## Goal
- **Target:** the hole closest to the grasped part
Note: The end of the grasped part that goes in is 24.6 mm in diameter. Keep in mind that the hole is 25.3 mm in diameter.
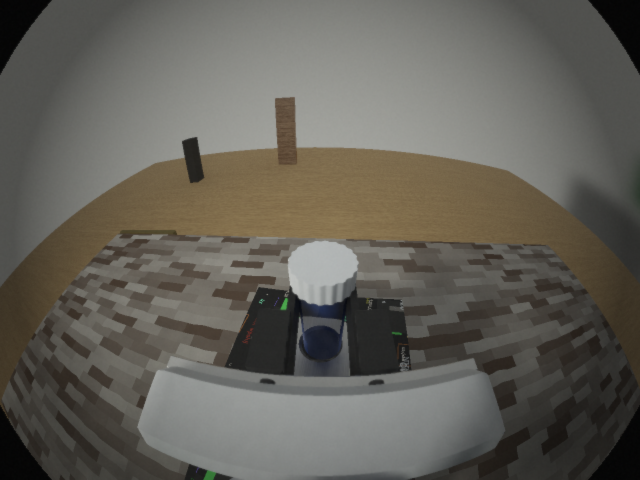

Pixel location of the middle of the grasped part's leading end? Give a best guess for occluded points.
[322, 343]
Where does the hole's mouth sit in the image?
[320, 343]
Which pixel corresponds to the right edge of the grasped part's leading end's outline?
[339, 343]
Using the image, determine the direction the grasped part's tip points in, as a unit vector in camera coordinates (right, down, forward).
[0.00, 0.83, 0.56]
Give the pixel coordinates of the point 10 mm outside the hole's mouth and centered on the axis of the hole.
[320, 335]
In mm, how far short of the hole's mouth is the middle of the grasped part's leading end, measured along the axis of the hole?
0 mm
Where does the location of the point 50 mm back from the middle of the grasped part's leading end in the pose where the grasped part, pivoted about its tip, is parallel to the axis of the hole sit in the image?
[322, 295]
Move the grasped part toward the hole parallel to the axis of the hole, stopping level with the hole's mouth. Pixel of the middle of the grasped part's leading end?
[322, 344]
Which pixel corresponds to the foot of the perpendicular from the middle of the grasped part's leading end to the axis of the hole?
[320, 343]
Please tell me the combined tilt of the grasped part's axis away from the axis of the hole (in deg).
0 degrees
